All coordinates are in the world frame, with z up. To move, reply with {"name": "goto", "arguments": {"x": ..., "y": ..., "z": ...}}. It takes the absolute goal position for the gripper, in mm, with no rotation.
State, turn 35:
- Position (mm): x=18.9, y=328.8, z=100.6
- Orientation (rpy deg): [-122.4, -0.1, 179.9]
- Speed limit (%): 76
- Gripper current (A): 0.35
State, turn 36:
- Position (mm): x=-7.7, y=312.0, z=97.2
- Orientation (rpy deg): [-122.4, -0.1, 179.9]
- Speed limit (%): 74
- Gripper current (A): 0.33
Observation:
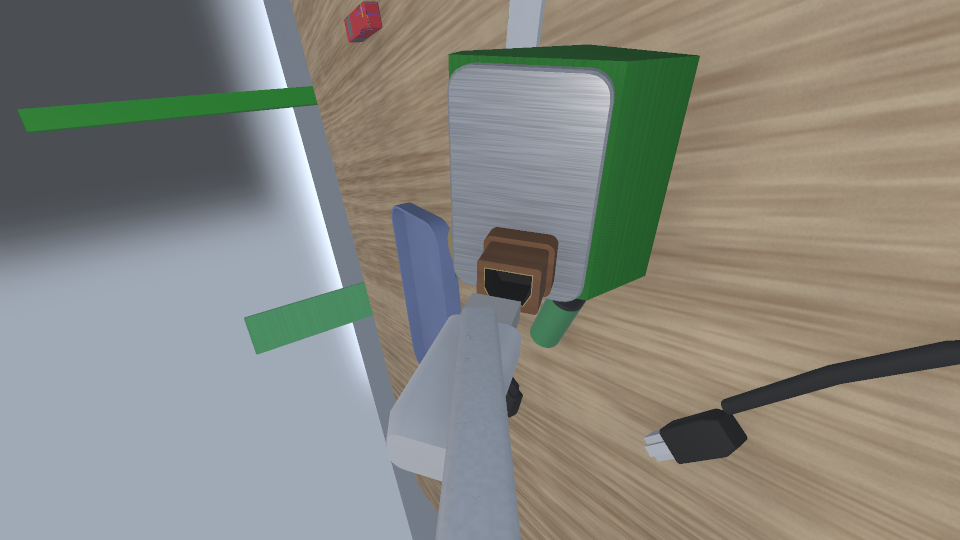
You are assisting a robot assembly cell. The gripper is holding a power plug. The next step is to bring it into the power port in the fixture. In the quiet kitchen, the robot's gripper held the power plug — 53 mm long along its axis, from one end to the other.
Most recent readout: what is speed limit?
74%

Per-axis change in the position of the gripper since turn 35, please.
x=-26.6, y=-16.8, z=-3.4
